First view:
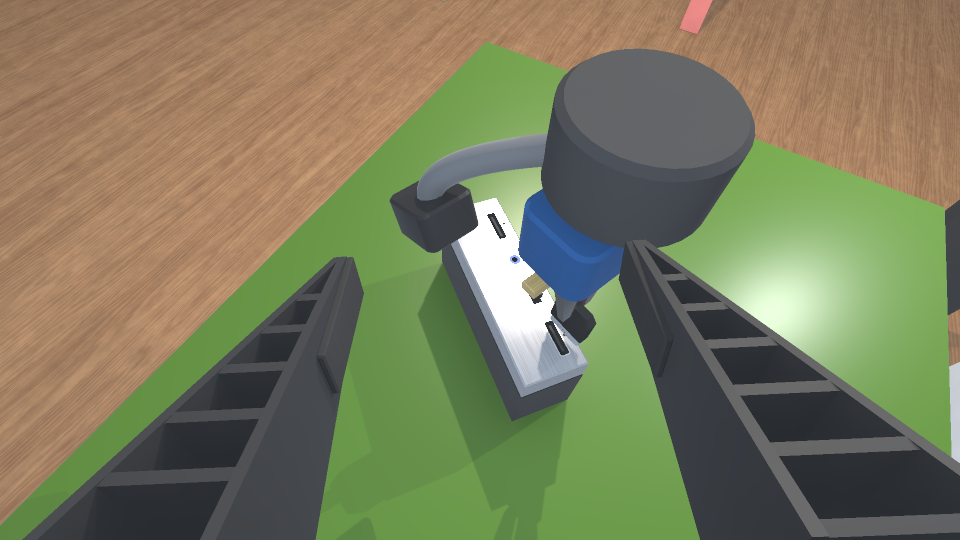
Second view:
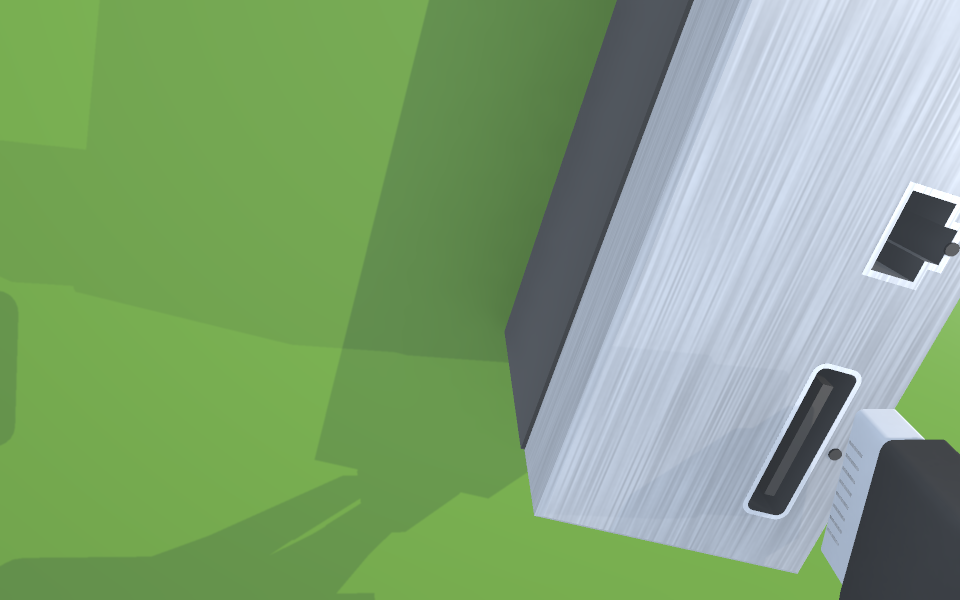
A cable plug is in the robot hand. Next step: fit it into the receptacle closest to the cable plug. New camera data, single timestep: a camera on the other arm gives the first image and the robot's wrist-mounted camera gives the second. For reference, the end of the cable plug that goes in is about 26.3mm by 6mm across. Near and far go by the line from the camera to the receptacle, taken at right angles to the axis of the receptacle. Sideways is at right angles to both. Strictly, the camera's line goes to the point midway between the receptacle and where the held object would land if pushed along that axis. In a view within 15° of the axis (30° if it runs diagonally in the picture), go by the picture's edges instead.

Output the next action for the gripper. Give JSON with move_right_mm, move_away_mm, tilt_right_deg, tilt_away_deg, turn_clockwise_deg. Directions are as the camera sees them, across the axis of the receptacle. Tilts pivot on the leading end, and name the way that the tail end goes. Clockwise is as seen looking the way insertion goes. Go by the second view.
{"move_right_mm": -2.9, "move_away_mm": -4.6, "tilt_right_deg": 2, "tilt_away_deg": -1, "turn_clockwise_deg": 17}
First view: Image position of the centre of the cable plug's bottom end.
(565, 330)
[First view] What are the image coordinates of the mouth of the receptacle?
(556, 337)
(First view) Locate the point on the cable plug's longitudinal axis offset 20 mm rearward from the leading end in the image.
(572, 317)
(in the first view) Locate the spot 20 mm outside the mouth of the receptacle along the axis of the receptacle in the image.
(562, 324)
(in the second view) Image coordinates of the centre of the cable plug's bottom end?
(856, 483)
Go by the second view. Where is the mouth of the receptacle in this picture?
(799, 445)
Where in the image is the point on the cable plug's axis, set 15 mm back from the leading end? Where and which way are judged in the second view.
(915, 560)
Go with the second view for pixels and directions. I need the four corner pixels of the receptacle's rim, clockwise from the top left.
(820, 366), (859, 376), (781, 516), (745, 508)
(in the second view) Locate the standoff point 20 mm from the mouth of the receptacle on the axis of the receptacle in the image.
(869, 533)
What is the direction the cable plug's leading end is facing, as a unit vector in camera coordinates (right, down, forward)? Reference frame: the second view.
[-0.02, -0.41, 0.91]
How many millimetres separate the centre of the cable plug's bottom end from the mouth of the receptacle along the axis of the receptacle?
8 mm
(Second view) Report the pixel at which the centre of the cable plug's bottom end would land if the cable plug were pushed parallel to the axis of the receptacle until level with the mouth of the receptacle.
(830, 452)
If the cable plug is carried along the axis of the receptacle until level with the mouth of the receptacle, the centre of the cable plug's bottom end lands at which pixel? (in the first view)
(563, 335)
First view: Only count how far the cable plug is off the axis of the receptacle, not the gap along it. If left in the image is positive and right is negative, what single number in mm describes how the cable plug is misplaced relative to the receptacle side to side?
-4 mm
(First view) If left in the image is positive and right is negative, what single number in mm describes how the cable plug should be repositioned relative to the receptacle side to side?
+4 mm
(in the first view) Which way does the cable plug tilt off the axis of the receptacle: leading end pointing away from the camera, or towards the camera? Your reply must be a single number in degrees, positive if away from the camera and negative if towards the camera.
2
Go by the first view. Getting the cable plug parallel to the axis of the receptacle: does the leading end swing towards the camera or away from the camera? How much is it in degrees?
2° towards
